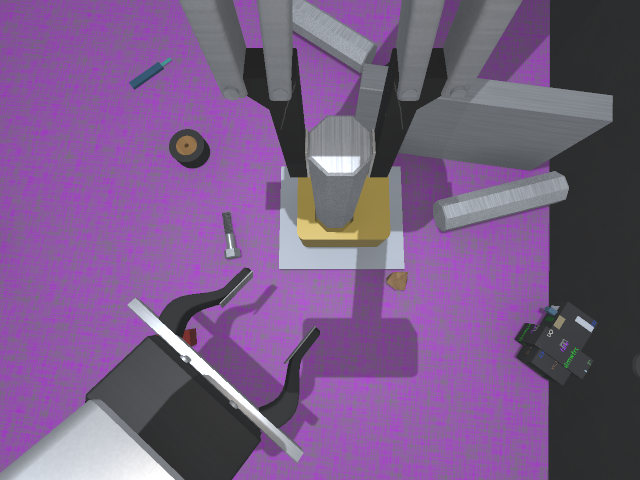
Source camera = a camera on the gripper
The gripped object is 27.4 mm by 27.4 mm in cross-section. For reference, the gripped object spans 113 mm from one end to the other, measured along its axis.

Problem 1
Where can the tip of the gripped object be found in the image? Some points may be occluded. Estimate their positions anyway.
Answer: [334, 210]

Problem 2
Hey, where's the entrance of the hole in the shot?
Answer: [334, 212]

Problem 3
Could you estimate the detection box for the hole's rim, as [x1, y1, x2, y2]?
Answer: [315, 194, 353, 231]

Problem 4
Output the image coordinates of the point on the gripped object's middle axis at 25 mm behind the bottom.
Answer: [335, 201]

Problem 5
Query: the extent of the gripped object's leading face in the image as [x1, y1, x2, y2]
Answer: [318, 195, 350, 226]

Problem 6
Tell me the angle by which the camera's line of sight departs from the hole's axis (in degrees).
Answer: 14.0

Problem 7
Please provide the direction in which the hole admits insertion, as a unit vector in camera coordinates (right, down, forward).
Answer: [0.00, 0.16, 0.99]

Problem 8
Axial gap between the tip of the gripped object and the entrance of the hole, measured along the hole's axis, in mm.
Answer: Hard to tell when looking along the axis: about 3 to 30 mm. A look from the side would help.

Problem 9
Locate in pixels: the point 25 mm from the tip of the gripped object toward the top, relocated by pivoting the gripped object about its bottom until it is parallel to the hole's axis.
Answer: [335, 201]

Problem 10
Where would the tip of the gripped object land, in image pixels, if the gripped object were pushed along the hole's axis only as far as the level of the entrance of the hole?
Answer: [334, 212]
